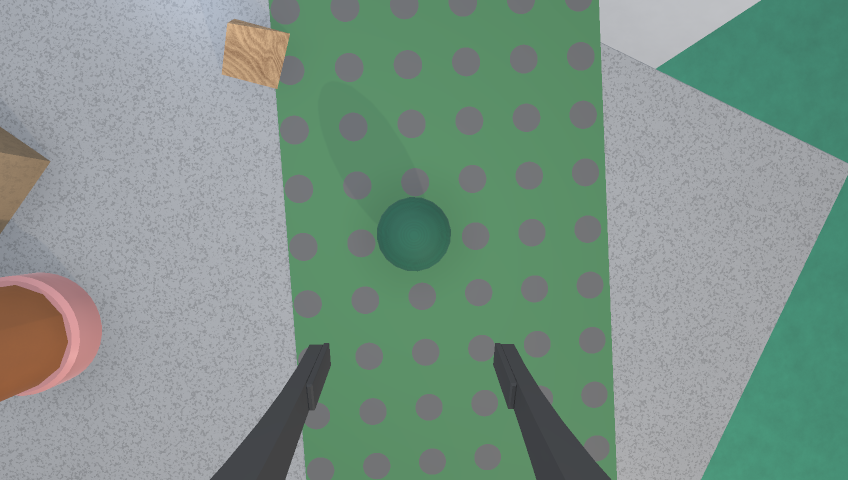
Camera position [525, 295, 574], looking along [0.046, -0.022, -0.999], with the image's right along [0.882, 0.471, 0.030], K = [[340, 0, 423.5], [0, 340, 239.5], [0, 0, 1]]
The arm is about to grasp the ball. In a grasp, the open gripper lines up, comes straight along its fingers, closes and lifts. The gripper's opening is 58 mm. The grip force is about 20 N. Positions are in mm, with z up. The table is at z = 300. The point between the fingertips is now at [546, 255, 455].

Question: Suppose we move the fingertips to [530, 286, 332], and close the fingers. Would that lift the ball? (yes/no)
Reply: yes
